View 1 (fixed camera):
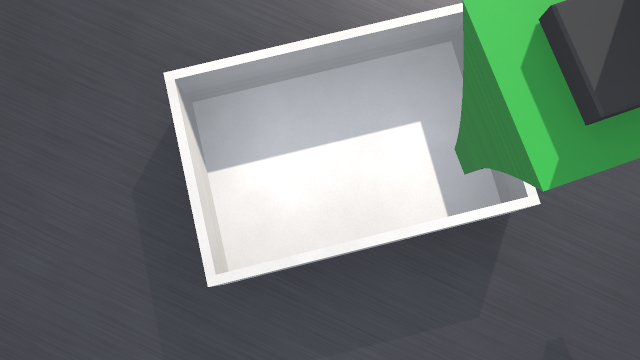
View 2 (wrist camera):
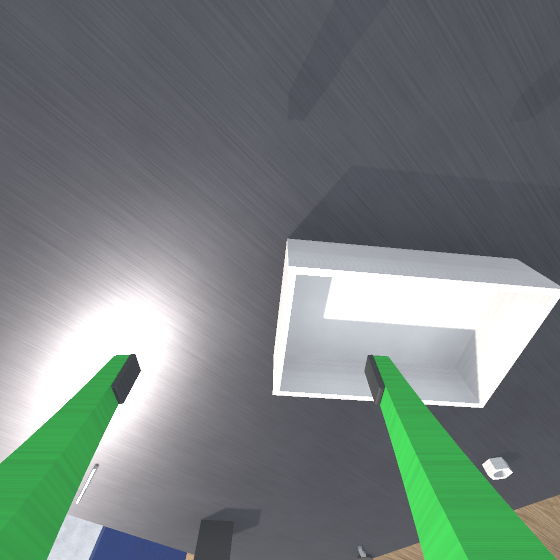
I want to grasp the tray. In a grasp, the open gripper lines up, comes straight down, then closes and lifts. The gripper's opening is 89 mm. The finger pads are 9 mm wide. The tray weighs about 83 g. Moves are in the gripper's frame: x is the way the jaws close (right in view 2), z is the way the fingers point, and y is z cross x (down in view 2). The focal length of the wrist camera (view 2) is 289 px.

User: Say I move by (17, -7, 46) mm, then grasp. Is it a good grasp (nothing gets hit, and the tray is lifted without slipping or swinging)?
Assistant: Yes

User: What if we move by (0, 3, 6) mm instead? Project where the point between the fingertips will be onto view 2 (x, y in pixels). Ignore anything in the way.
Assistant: (253, 357)

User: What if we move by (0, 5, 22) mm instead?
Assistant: (256, 335)

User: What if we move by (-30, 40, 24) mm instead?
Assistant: (203, 382)

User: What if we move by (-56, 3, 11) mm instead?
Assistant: (125, 346)

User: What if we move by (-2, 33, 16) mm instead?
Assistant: (252, 386)

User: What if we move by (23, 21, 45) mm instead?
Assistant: (301, 329)

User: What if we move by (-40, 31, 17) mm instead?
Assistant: (178, 380)
